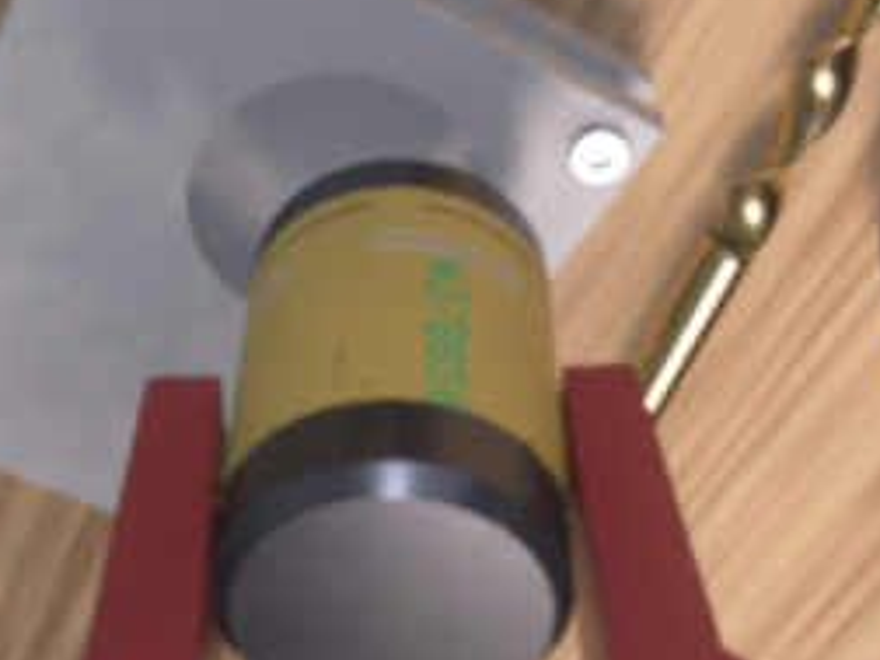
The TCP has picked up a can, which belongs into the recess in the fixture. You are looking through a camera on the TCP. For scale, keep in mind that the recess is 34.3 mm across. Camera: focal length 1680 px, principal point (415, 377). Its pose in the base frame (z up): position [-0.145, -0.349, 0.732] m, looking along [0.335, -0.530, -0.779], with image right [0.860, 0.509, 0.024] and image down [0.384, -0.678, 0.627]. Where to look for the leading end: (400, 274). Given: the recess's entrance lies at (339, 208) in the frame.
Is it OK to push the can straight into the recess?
Not yet. Move the can 6.7 mm left. Then push it straight in.

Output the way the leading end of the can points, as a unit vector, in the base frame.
[0.03, 0.02, -1.00]

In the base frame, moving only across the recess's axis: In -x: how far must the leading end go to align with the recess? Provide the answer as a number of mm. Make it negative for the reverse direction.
6.2

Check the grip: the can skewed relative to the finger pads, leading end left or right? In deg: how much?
Right, 2.7°

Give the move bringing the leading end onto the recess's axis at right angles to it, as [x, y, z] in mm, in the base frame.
[-6.2, -2.7, 0.0]

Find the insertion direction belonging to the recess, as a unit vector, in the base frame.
[0.00, 0.00, -1.00]

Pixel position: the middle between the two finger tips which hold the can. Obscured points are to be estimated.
(392, 433)

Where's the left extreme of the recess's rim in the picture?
(187, 208)

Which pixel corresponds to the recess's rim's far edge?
(341, 329)

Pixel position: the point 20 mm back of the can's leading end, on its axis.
(397, 392)

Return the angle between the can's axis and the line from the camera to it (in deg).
35.3°

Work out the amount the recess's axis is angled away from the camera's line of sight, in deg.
33.1°

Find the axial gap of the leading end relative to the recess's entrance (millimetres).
11.8 mm

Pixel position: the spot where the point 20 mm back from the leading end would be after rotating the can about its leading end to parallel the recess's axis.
(404, 392)

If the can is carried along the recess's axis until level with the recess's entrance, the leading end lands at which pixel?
(399, 213)

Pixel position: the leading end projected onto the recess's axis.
(338, 269)

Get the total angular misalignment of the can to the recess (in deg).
1.9°
